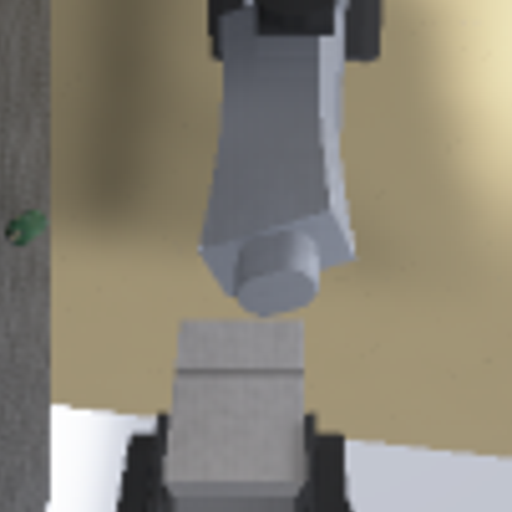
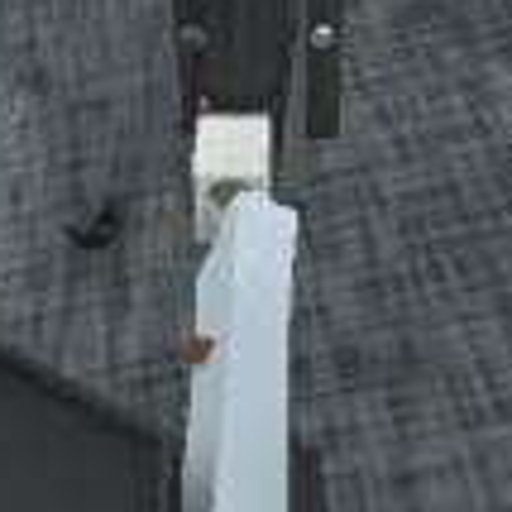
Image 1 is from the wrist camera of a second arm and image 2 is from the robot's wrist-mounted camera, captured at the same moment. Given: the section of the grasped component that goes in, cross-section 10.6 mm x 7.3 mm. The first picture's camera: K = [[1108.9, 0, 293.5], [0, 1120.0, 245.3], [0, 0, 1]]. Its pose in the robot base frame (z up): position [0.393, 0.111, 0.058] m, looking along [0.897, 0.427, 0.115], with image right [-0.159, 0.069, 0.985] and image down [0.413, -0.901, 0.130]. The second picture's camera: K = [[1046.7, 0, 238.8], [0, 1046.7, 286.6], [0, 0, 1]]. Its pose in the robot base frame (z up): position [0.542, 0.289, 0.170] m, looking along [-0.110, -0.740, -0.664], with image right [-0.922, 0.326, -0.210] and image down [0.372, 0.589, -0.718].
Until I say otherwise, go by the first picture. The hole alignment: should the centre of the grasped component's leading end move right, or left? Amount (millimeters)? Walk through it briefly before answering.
Tip at (276, 293), hole at (243, 351)
Gap along the axis ≈ 6.6 mm
Pushed straight in, it lands at (276, 333)
Its miss has a component of 31.9 px right
Scale that way ≈ 8.31 px/mm
Offset = 31.9 / 8.31 = 3.8 mm
Final answer: left, 3.8 mm

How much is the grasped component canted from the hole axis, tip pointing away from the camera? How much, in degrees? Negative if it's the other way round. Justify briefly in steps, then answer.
Tip at (276, 293)
50 mm back along its center line: (280, 65)
If it were straight, that would be at (280, 65)
The difference has a component of 0.0 px toward the camera
At about 5.44 px/mm, that's 0.0 / 5.44 = 0.0 mm
Its tail end leans asin(0.0 / 50) = 0° that way
Final answer: 0

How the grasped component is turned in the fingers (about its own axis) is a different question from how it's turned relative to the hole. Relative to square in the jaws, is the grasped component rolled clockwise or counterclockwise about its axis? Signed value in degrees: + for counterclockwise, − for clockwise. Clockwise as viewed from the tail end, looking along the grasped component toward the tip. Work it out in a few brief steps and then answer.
Across its tip, its midline runs from (240, 304) to (314, 282)
Square in the fingers, that would run from (236, 293) to (316, 293)
So it's rolled about 22° clockwise
Final answer: -22

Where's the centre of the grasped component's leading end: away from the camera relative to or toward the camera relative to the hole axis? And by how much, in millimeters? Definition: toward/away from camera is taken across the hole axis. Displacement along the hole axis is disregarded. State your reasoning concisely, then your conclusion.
The first picture: tip at (276, 293), hole at (243, 351)
The second picture: tip at (247, 216), hole at (230, 209)
Let g be the gap along the axis, d the offset away from the first picture's camera, and s the offset to the right in the first picture
s ≈ 3.8 mm
In the first picture it looks 7.1 mm out along the axis: 0.74 g - 0.67 d + 0.01 s = 7.1
In the second picture it looks 2.7 mm across the axis (right is positive): -0.99 d - 0.15 s = 2.7
Solving: g = 6.6 mm, d = -3.3 mm
Final answer: toward, 3.3 mm

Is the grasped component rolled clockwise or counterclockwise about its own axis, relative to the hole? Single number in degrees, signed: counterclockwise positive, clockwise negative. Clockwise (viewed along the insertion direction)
-22
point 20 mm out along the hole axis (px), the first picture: (248, 238)
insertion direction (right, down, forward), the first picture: [0.00, 0.68, -0.74]
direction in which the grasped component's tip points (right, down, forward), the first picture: [0.00, 0.68, -0.74]
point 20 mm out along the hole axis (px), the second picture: (223, 296)
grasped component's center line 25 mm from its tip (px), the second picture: (240, 334)
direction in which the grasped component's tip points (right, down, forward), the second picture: [0.05, -0.69, 0.72]
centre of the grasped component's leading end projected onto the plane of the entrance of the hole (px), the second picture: (249, 189)

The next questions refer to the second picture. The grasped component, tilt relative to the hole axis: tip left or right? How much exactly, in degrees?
0°
